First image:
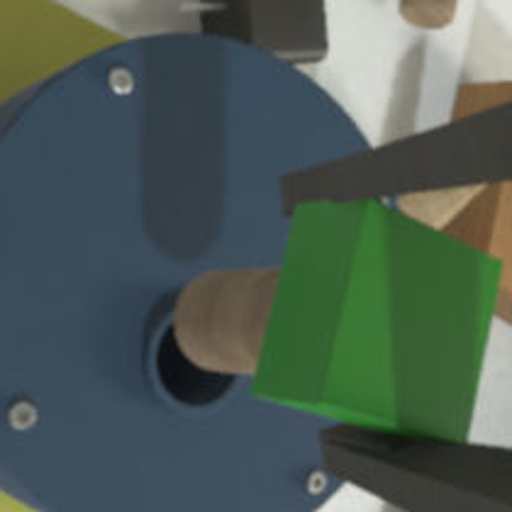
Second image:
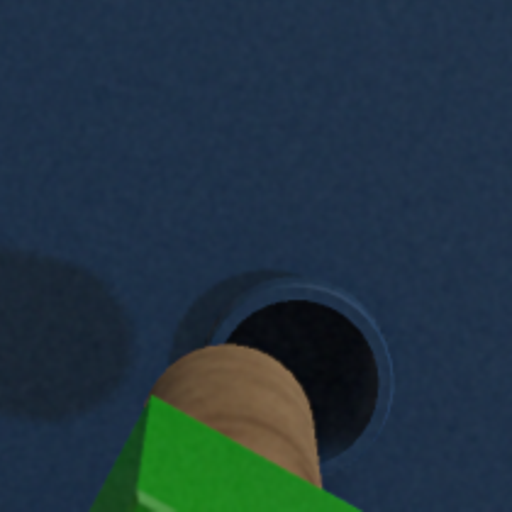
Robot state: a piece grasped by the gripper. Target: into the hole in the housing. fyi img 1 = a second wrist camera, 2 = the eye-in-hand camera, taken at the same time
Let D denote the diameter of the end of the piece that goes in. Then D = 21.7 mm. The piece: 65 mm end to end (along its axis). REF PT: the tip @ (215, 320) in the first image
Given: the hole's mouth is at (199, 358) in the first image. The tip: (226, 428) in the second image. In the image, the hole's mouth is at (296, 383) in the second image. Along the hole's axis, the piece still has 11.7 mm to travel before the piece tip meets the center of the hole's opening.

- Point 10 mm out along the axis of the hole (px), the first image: (221, 360)
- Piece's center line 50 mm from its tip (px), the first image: (362, 325)
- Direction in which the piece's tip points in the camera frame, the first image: [-0.60, 0.01, 0.80]
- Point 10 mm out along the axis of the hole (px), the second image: (300, 415)
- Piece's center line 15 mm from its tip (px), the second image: (225, 485)
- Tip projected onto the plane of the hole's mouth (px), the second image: (227, 389)
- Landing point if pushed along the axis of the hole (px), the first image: (188, 319)
